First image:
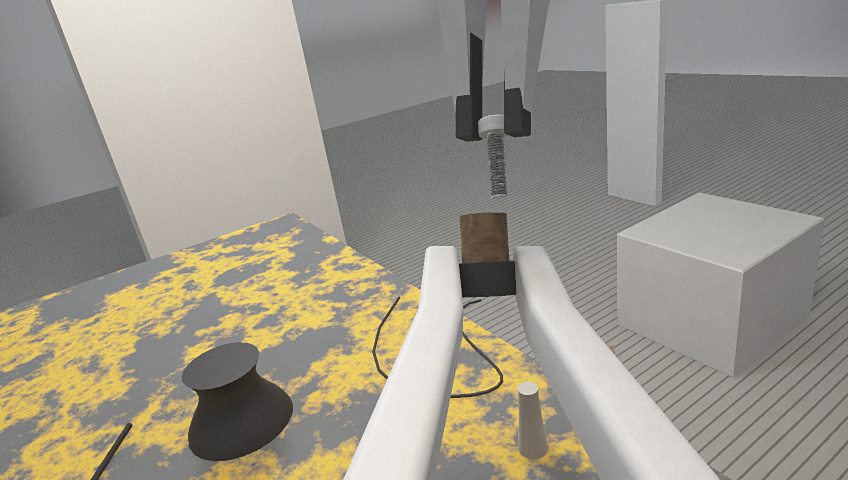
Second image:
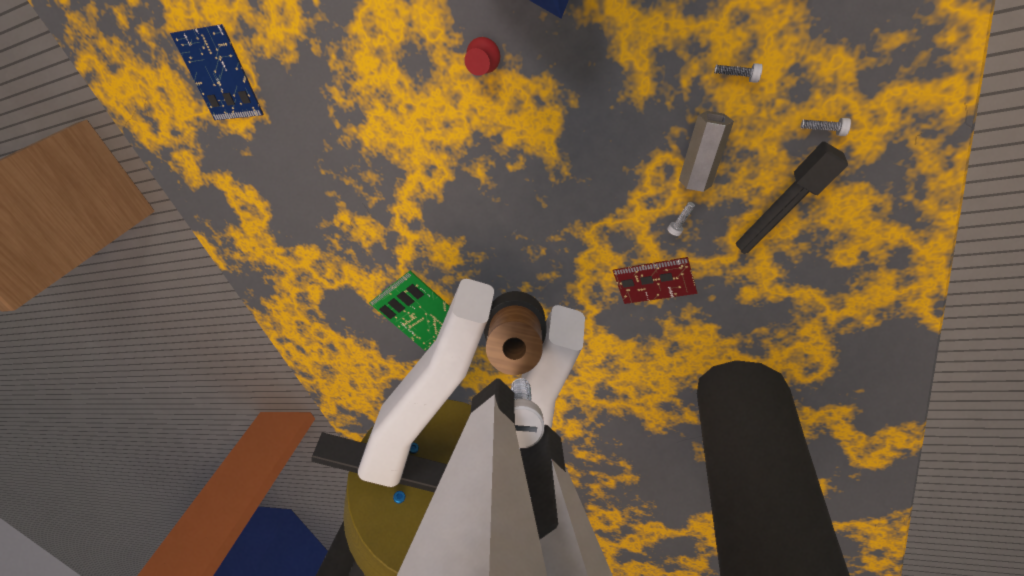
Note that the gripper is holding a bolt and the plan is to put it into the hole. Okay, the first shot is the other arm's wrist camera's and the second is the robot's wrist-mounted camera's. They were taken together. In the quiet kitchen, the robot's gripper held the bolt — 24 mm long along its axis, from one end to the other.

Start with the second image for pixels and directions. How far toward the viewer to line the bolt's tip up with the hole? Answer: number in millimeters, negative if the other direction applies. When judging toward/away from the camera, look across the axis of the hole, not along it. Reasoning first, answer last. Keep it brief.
The second image: tip at [520, 387], hole at [514, 348]
The first image: tip at [499, 197], hole at [483, 215]
Let g be the gap along the axis, d the offset away from the second image's camera, and s the offset to the right in the second image
s ≈ 1.9 mm
In the second image it looks 9.5 mm out along the axis: 0.35 g + 0.94 d - 0.02 s = 9.5
In the first image it looks 5.0 mm out along the axis: 0.99 g + 0.1 d - 0.04 s = 5.0
Solving: g = 4.3 mm, d = 8.6 mm
Answer: +8.6
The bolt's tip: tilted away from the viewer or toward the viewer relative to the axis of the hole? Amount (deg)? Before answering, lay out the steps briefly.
If it were straight, the bolt would be seen about 24° from end-on
It's seen about 21° from end-on
Its tail end leans 24 - 21 = 3° toward the viewer, so its tip points away from the viewer
Answer: 3° away
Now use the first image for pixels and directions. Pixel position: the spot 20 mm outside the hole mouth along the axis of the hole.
[479, 150]
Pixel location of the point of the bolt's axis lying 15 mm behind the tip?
[495, 147]
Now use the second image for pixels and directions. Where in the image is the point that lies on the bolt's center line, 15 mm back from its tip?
[521, 411]
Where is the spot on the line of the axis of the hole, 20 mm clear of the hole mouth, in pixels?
[512, 380]
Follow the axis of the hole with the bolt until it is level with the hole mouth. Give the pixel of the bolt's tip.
[520, 380]
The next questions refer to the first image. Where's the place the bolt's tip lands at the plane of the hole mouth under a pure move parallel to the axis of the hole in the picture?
[500, 211]
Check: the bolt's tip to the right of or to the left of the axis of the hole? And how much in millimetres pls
5.2 mm right
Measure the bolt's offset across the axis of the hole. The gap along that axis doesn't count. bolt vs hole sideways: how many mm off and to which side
5.2 mm, right
